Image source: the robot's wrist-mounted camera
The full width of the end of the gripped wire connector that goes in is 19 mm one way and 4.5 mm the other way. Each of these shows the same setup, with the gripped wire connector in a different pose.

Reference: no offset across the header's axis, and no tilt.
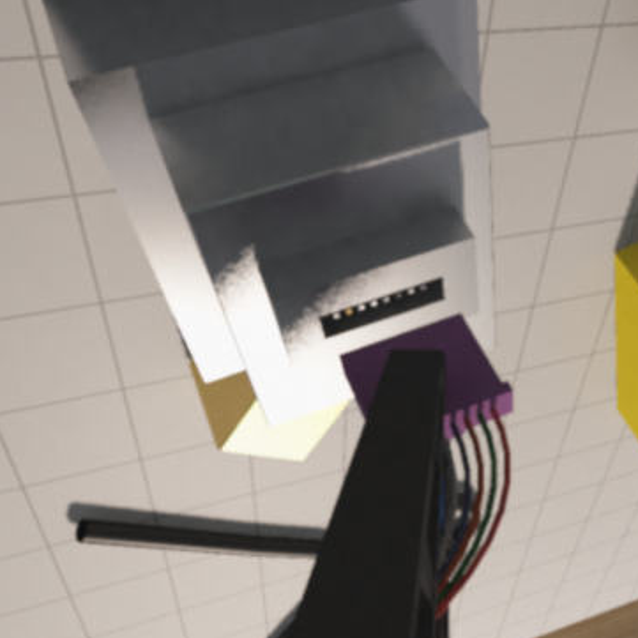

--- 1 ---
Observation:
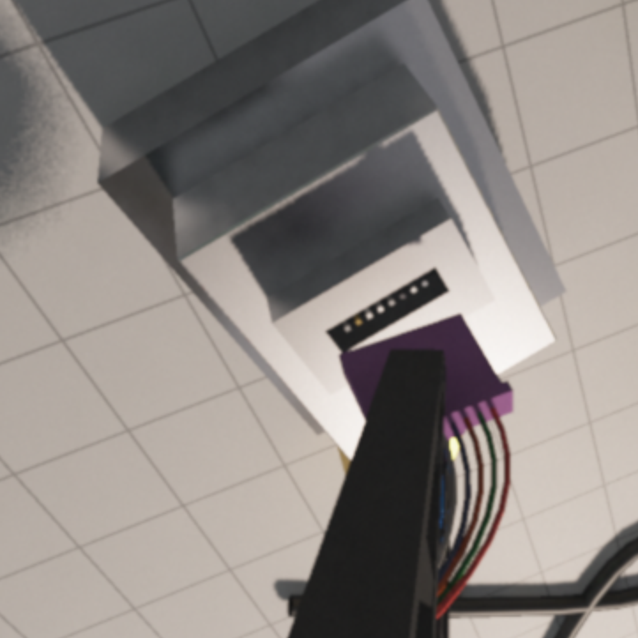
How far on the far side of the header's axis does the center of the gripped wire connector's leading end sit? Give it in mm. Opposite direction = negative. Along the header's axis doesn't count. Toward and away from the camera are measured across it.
-0.1
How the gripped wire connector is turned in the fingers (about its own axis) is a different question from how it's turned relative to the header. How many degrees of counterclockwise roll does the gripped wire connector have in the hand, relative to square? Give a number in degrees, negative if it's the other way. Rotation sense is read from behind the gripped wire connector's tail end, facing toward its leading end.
0
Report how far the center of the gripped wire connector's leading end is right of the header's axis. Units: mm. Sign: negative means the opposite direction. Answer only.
0.1
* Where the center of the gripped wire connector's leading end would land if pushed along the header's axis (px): (388, 310)
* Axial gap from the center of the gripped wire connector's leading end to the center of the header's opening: 9.4 mm

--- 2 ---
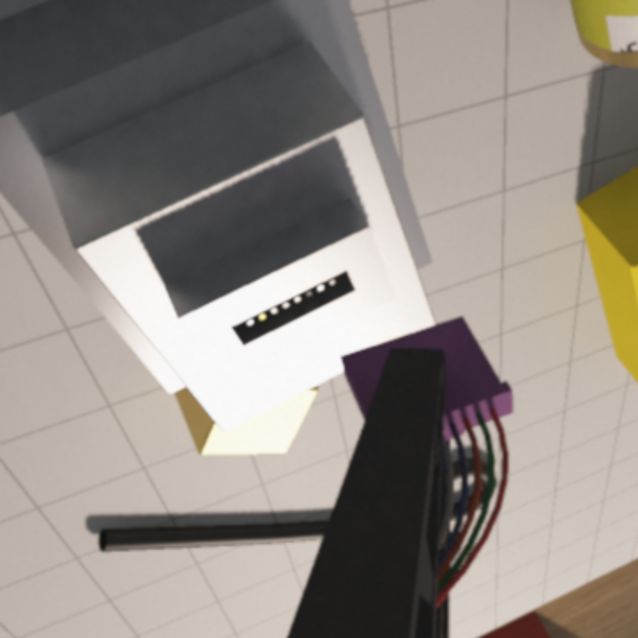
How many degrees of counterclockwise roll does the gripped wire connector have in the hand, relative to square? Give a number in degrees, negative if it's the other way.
0
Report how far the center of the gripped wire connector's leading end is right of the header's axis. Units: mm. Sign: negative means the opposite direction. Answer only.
11.4
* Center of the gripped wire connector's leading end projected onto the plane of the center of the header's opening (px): (360, 275)
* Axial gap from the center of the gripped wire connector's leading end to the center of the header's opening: 16.4 mm

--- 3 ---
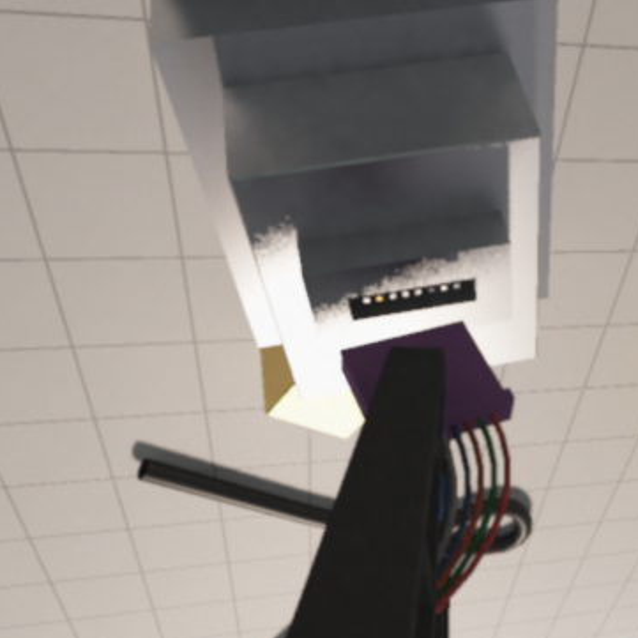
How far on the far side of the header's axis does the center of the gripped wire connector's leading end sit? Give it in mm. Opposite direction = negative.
0.0
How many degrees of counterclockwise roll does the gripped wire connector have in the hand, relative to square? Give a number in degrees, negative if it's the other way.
-8
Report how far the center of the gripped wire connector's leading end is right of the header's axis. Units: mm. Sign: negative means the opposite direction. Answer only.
-3.1
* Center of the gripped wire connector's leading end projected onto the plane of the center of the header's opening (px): (393, 303)
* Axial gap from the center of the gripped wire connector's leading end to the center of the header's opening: 8.2 mm

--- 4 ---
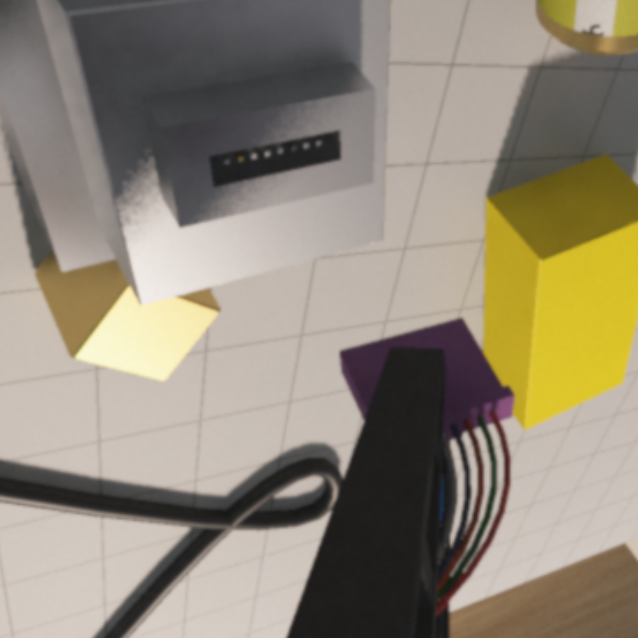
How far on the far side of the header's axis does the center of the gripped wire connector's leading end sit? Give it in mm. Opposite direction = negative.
16.3
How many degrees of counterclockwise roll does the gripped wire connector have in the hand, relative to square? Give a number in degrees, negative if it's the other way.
-5
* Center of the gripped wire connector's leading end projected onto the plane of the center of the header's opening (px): (322, 229)
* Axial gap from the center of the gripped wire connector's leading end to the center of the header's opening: 27.8 mm

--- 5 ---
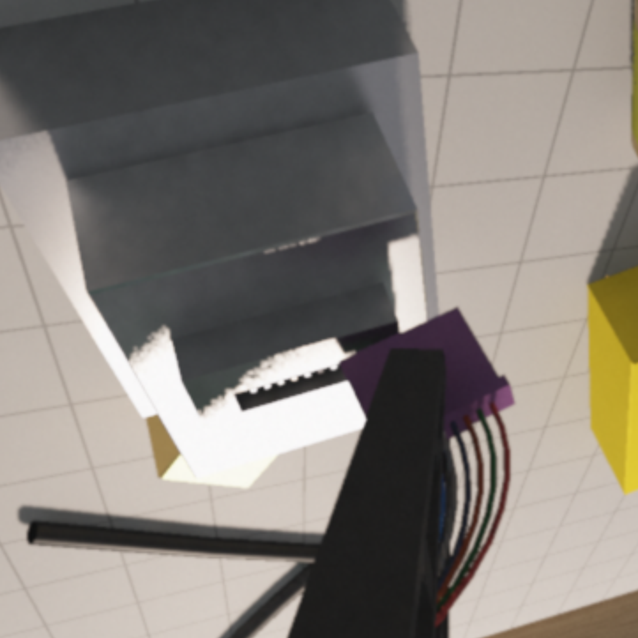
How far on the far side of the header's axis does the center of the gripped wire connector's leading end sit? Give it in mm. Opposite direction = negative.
-3.4
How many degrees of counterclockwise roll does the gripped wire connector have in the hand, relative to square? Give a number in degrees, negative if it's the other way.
8
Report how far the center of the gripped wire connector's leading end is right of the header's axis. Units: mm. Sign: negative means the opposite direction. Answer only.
15.6
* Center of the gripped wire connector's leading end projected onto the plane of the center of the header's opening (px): (399, 336)
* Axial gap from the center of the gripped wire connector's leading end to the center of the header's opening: 0.9 mm

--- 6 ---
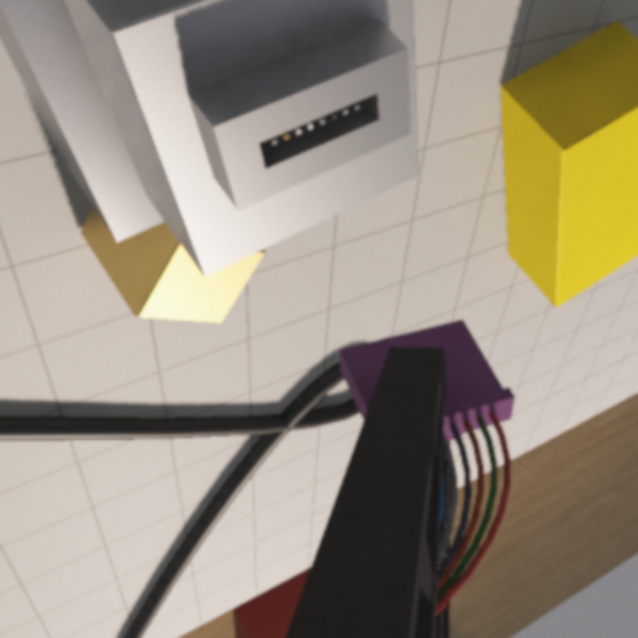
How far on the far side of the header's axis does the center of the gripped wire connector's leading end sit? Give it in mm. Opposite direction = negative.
9.6
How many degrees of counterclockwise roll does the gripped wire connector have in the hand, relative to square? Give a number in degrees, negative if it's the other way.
-7
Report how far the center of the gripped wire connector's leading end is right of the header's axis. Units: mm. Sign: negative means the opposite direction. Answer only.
-10.5
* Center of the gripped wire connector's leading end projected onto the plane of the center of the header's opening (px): (295, 207)
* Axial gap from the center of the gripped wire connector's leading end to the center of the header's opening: 30.9 mm

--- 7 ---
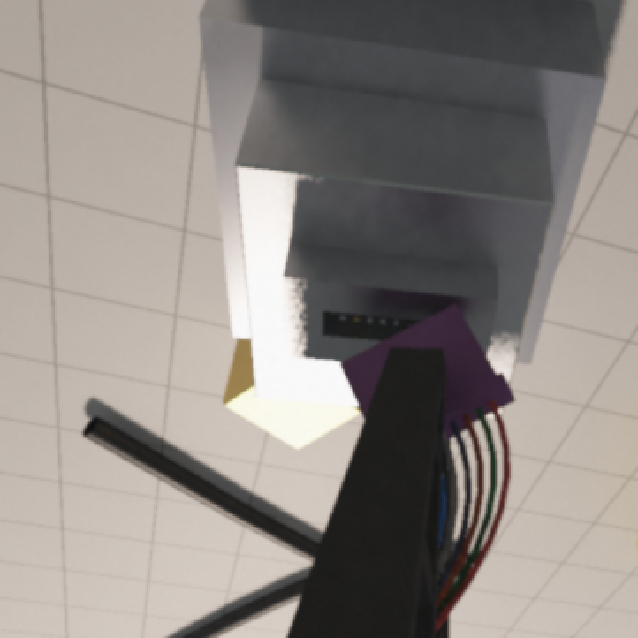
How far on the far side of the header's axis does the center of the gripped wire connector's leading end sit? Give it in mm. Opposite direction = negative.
-1.7
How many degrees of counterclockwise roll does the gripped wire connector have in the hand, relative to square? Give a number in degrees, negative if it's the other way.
13
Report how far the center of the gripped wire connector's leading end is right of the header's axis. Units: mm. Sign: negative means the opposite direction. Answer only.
2.0
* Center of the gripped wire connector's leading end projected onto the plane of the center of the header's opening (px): (402, 322)
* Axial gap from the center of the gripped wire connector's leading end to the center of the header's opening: 3.9 mm
